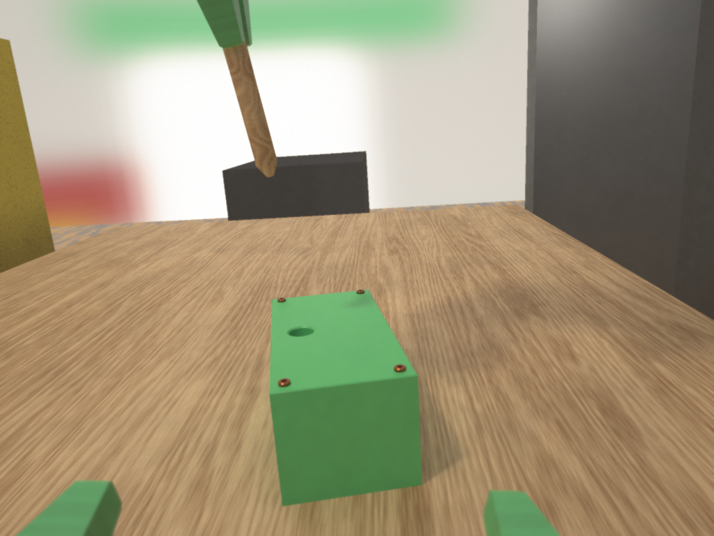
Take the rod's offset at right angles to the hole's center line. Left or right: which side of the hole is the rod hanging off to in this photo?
left
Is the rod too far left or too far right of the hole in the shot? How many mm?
Left, 6.6 mm
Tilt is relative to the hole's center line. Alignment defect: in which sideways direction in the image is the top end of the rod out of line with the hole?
Left
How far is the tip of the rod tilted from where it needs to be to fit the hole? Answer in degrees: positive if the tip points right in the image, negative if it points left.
+9.4°
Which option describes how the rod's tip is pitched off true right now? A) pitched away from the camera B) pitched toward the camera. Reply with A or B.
A
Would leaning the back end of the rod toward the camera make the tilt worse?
Yes
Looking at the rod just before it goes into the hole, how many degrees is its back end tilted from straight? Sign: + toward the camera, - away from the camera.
+3.5°
